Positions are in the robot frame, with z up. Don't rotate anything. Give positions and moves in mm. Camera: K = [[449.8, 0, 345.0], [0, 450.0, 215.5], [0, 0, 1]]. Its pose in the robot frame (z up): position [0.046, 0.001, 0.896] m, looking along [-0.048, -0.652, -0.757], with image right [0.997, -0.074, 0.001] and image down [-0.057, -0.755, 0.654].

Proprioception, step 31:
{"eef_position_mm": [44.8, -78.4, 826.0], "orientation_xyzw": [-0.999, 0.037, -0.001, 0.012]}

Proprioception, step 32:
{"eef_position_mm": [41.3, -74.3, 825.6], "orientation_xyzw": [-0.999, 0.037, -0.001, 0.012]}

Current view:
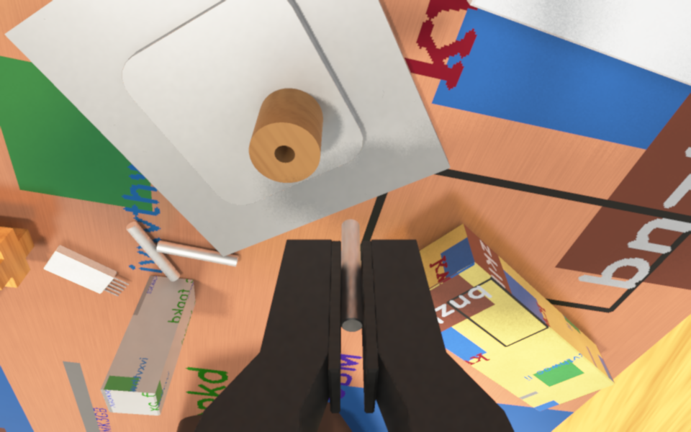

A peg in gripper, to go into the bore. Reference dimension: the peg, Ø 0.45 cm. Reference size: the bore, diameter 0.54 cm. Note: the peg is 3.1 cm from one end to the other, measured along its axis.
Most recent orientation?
[-0.999, 0.037, -0.001, 0.012]
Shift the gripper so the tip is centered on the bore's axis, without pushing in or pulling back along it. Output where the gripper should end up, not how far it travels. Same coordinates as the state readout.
[25.0, -61.4, 825.6]
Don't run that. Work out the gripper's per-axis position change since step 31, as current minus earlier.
[-3.5, 4.1, -0.4]
